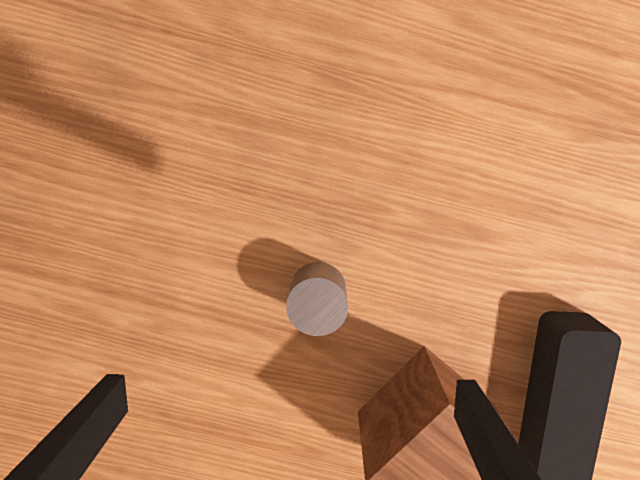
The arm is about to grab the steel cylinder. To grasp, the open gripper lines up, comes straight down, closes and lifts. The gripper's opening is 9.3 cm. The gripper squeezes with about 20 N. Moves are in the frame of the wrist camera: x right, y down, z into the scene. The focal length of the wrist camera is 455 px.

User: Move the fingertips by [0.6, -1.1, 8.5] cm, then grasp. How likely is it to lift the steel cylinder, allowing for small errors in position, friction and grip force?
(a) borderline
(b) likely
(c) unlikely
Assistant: a

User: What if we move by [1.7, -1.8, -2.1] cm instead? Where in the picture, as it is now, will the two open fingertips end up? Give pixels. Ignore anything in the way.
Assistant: [161, 345] and [553, 350]

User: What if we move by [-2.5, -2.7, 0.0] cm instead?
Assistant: [39, 296] and [367, 300]

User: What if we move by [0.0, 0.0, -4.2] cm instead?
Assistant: [34, 466] and [520, 475]

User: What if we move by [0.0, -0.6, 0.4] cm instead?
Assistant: [131, 367] and [451, 372]

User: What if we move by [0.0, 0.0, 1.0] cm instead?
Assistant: [140, 382] and [445, 386]

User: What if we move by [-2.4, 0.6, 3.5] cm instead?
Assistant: [101, 378] and [359, 382]

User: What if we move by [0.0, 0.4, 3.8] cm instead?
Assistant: [170, 370] and [424, 374]
